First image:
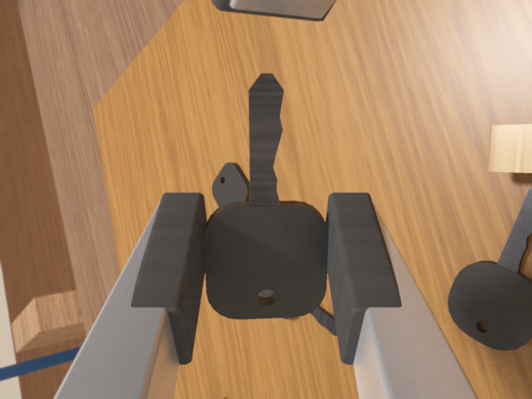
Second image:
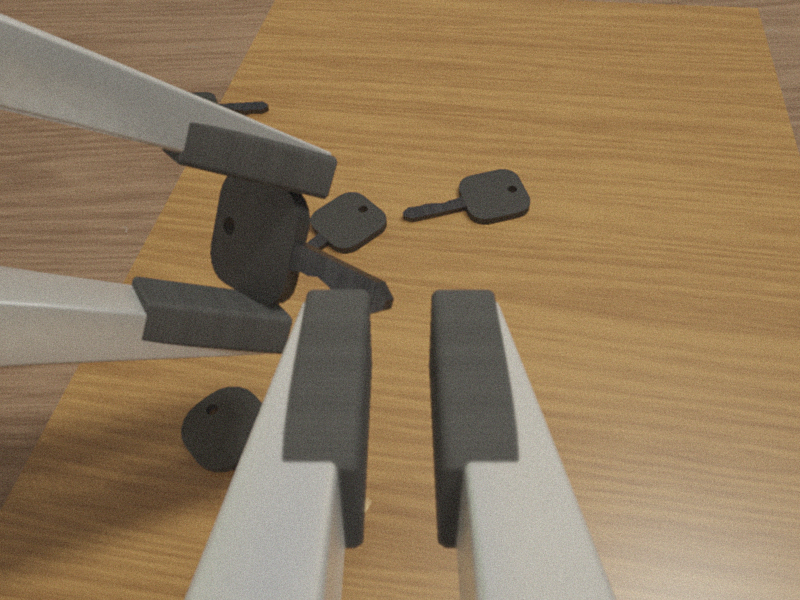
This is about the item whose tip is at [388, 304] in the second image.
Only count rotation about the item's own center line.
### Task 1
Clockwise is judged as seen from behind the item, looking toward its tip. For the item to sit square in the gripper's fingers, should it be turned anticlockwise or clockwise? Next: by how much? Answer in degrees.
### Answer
4 deg anticlockwise
